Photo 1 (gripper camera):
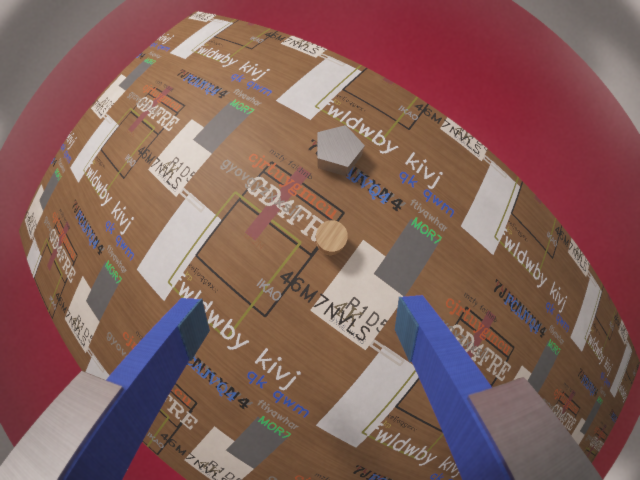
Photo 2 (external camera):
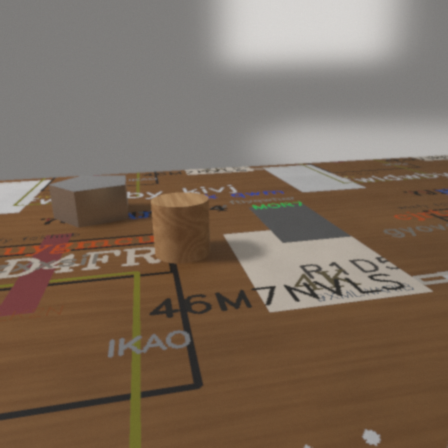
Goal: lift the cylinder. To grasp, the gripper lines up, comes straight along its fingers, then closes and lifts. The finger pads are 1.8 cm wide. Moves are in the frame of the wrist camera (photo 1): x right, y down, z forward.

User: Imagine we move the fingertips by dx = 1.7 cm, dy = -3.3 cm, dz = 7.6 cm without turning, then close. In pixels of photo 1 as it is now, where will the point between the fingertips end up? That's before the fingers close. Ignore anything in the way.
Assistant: (330, 241)

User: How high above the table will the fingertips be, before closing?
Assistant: 3.6 cm

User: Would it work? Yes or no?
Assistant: No
